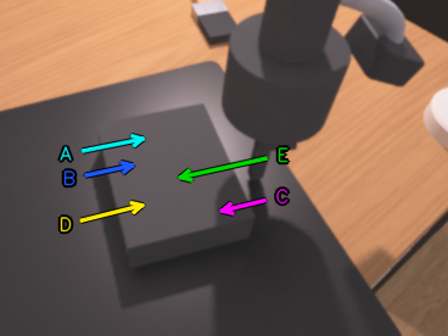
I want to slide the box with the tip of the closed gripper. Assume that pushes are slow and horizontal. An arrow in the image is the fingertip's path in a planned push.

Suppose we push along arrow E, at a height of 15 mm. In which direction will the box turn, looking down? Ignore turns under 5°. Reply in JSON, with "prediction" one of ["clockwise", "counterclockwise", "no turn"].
{"prediction": "no turn"}
